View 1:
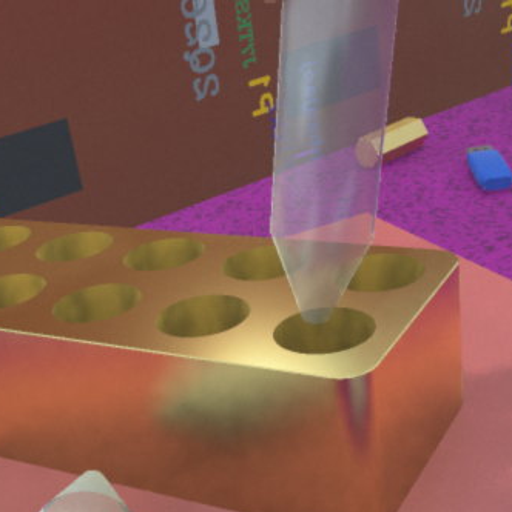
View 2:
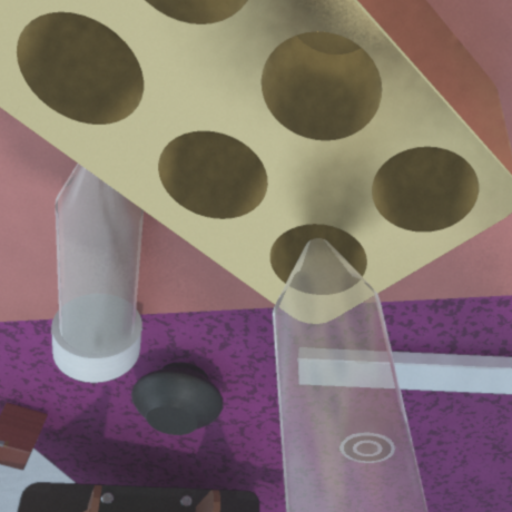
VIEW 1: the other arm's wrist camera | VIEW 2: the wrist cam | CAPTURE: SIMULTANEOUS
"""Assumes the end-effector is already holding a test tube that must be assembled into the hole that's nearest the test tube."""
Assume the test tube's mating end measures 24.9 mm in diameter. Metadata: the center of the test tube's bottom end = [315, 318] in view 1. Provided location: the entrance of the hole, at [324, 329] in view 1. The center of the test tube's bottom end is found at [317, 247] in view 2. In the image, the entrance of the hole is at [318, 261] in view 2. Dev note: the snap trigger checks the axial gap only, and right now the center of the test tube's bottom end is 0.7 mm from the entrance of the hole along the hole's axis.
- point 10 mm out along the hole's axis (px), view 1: [320, 293]
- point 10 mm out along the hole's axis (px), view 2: [315, 288]
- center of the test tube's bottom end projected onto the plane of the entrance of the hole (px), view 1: [315, 321]

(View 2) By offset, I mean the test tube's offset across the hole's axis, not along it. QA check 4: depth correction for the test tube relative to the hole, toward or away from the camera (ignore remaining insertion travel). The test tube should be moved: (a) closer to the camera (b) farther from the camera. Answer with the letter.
b

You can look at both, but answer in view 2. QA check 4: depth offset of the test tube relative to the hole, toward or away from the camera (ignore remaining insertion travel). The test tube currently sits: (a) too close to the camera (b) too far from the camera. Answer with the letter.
a

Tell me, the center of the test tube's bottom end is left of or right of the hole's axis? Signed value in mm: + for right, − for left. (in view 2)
-0.6

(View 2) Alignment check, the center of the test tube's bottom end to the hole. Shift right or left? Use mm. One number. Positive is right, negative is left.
0.6
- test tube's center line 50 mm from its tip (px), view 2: [342, 413]

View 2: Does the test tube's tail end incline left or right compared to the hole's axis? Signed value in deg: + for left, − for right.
-10
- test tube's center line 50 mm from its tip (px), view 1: [330, 116]
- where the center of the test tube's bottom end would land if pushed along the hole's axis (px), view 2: [317, 245]

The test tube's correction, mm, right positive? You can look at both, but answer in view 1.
1.9 mm

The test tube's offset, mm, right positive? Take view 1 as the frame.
-1.9 mm
